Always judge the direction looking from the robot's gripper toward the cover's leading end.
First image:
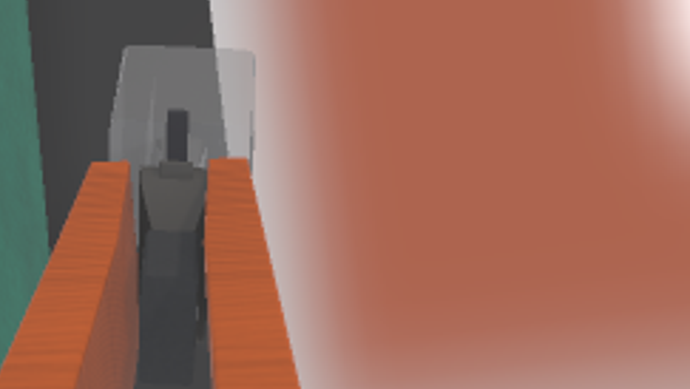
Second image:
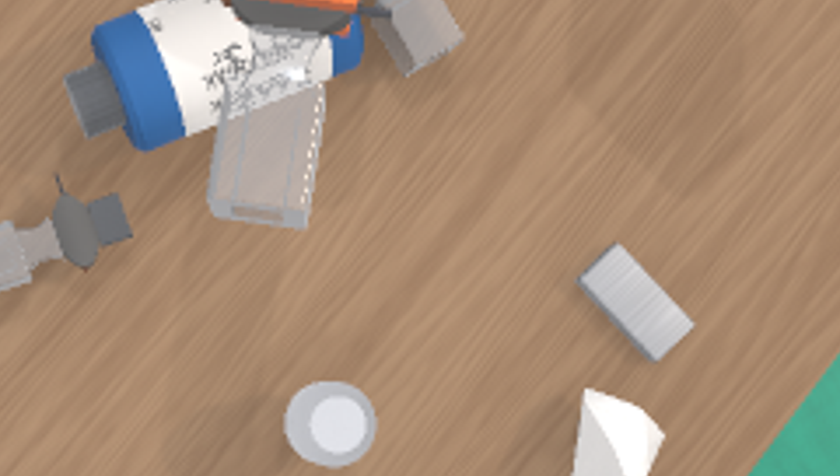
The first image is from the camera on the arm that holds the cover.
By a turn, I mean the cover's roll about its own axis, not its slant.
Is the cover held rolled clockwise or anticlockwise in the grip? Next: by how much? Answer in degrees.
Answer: 5° clockwise
